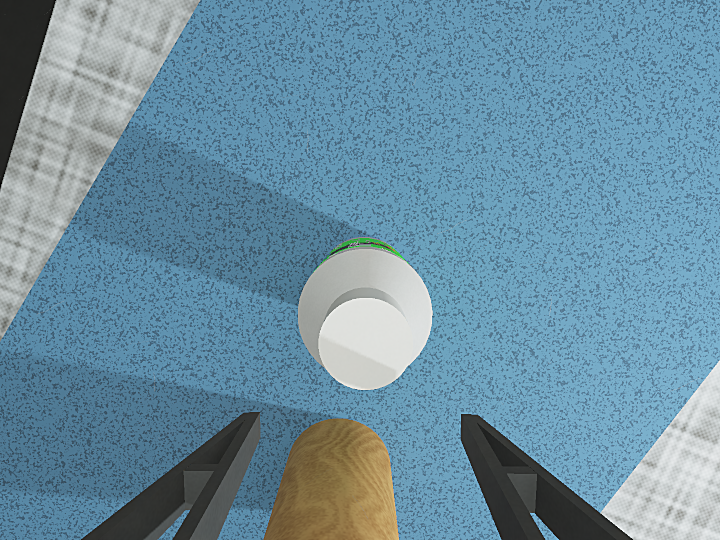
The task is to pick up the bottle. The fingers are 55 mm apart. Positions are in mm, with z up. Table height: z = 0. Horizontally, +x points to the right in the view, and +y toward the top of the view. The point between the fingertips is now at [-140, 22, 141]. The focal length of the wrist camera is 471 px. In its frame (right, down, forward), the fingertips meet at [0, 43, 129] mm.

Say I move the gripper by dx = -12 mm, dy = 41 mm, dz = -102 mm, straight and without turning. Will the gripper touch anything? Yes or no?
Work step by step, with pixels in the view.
Path of the gripper's tip: [360, 425] to [336, 249]
Height above the table: 141 mm to 39 mm
After 48 mm, a finger hits the bottle at [422, 316].
Answer: Yes

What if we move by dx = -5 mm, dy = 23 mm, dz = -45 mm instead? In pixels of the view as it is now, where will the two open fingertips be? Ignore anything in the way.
[271, 310] and [423, 312]

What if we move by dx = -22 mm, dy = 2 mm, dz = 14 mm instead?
[158, 440] and [382, 442]

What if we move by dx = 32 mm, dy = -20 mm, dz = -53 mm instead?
[371, 414] and [512, 415]

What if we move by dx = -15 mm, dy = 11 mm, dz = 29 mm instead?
[158, 435] and [420, 437]

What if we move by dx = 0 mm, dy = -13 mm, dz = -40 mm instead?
[284, 409] and [436, 411]

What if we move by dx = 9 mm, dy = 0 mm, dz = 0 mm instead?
[291, 425] and [492, 426]

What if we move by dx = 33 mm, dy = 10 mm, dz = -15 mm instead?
[378, 371] and [560, 373]

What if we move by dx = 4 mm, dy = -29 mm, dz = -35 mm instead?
[294, 459] and [448, 460]
